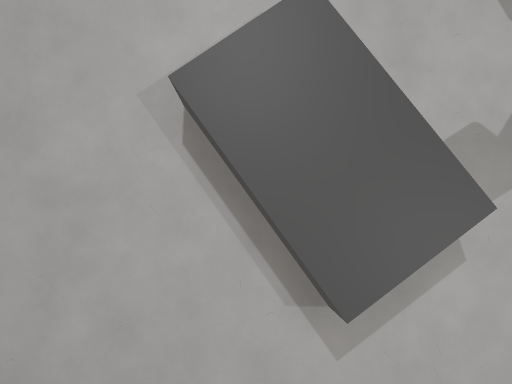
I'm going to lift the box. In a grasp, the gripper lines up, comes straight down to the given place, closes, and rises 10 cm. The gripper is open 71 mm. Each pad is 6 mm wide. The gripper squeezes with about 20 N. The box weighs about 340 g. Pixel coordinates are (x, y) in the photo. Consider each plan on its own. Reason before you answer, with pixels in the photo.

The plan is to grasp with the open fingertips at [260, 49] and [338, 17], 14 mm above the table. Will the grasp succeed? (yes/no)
Way in: a finger hits the box at [259, 15].
Answer: no

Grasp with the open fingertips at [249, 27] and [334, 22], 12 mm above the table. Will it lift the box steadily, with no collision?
Way in: clear.
The fingers overlap it by 43 mm from their tips.
They meet a corner or a slope.
That's too steep for friction to hold.
Answer: No
